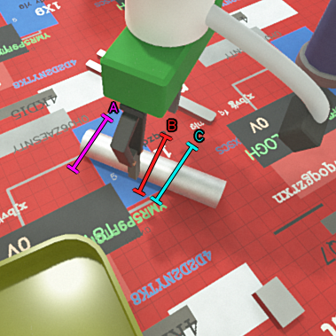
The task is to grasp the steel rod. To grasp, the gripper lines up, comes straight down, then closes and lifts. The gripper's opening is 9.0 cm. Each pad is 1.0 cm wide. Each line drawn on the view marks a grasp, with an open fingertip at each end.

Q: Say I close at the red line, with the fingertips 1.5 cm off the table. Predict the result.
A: It's held firmly, and lifts cleanly.
